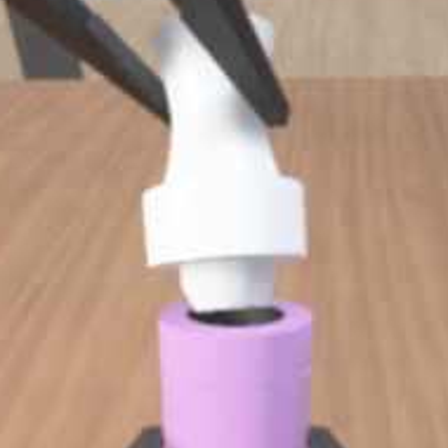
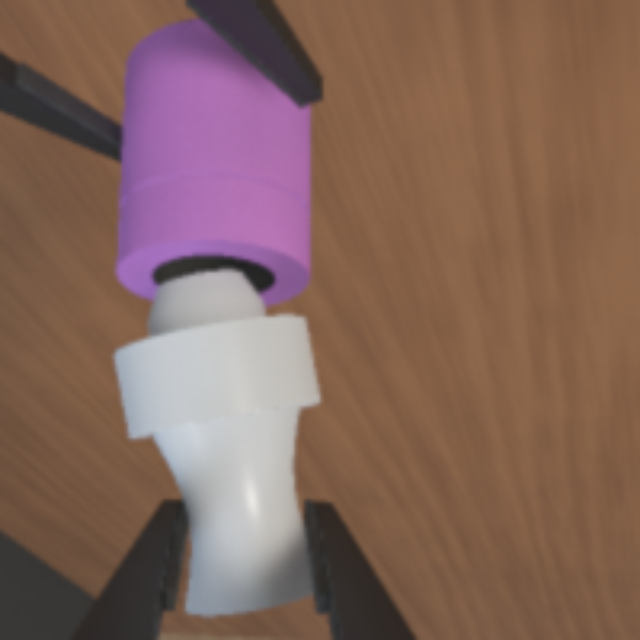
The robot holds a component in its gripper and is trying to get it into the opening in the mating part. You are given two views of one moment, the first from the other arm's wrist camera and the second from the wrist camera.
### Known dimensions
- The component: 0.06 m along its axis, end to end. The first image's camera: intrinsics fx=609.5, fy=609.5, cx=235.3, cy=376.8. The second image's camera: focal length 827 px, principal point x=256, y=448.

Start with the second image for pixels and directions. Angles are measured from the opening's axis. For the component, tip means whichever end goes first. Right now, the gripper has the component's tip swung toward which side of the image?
Left
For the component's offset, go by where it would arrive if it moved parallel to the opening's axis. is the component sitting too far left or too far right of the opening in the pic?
too far left
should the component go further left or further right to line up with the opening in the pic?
further right
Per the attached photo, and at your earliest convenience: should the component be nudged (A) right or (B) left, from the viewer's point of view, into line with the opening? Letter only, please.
A
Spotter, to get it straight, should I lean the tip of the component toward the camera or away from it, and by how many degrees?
Away from the camera, 9°
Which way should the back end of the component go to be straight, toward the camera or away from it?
Toward the camera, by 9°.
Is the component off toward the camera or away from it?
toward
